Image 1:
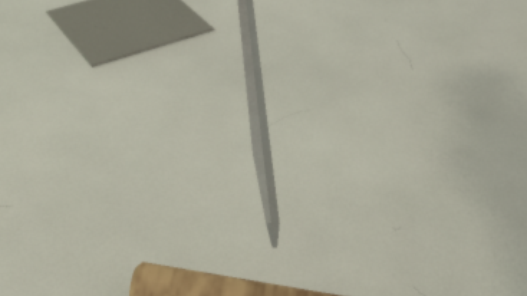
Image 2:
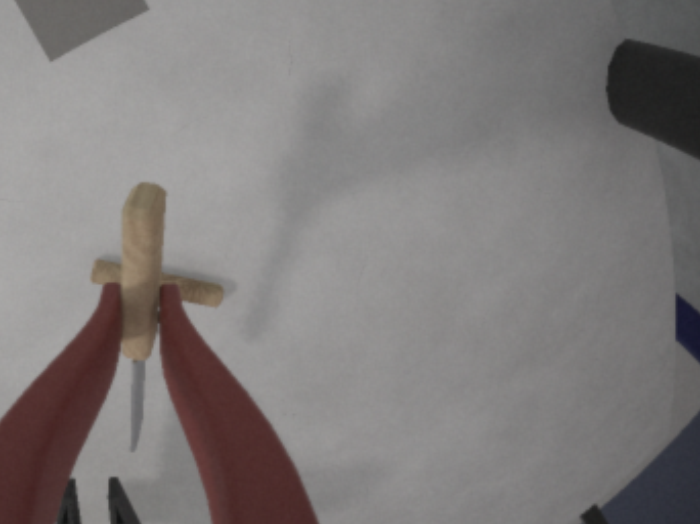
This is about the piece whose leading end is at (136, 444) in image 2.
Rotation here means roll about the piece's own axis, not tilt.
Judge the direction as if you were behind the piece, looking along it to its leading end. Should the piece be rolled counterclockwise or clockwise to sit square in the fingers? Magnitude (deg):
12° counterclockwise
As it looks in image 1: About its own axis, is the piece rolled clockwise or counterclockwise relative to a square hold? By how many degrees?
12° counterclockwise
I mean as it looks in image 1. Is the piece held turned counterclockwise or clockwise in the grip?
counterclockwise
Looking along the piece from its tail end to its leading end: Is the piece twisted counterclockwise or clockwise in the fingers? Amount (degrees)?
12° clockwise
